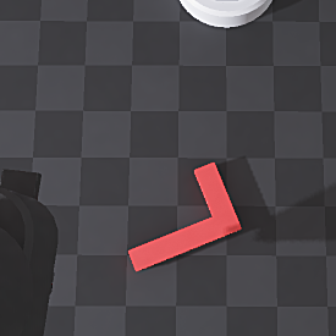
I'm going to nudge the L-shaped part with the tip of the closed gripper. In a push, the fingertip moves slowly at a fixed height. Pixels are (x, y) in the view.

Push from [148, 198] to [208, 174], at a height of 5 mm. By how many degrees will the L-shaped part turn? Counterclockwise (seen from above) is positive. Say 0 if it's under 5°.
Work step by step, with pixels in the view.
In the view, it goes mostly right.
The center of mass is at [194, 224].
The push's line passes above the center of mass.
Pushing right, above the center of mass, turns it clockwise.
Answer: -18
